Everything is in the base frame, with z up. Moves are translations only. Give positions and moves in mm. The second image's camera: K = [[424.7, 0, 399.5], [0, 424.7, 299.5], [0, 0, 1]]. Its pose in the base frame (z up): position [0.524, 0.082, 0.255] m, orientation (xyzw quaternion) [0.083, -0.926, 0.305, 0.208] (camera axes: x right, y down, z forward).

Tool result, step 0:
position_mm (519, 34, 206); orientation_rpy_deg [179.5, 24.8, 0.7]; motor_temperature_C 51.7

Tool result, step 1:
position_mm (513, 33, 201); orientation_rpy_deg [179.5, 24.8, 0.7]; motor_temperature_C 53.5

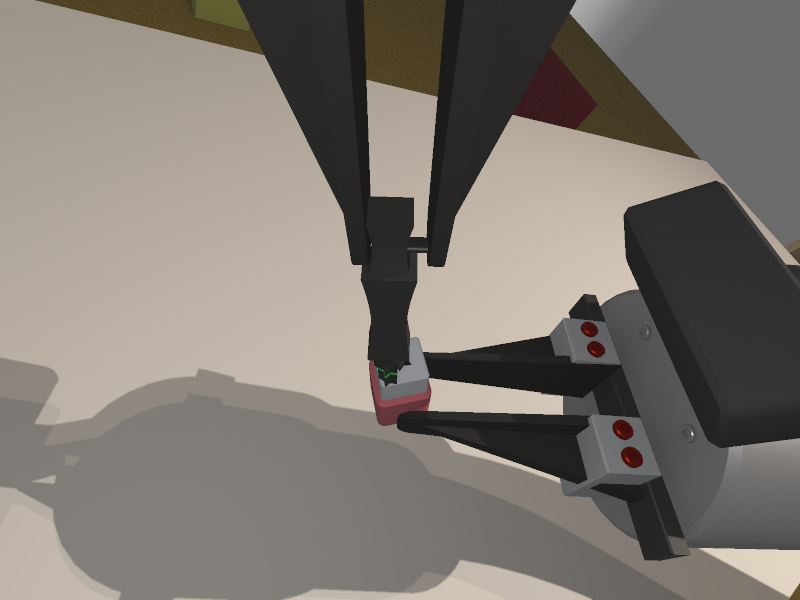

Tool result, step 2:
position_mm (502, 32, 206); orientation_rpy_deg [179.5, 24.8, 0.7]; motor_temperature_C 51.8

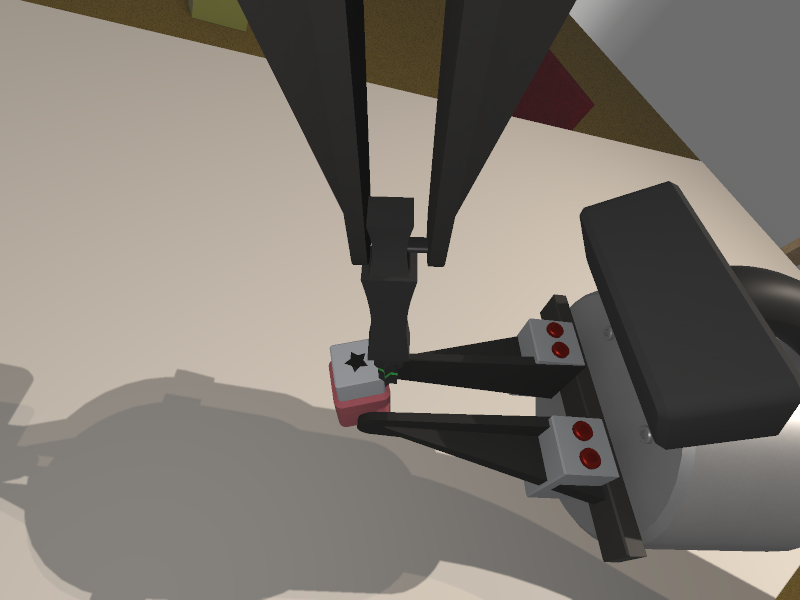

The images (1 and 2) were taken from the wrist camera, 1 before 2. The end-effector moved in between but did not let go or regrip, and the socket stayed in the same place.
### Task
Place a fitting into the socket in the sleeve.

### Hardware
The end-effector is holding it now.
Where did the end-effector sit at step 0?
(519, 34, 206)
